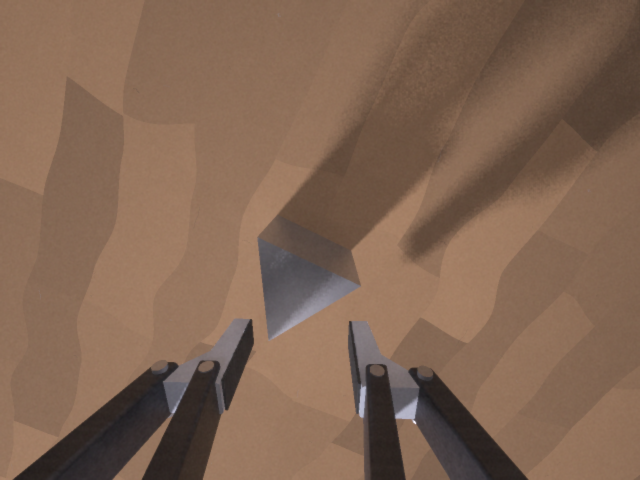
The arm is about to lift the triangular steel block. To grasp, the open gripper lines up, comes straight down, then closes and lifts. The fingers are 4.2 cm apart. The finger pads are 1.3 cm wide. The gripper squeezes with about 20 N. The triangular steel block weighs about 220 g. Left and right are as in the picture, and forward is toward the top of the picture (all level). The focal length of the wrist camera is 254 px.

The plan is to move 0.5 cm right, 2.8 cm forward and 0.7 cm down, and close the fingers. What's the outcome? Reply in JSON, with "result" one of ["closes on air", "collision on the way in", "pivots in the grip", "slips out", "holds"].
{"result": "holds"}

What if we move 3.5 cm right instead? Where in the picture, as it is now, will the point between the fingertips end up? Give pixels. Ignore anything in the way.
[380, 333]
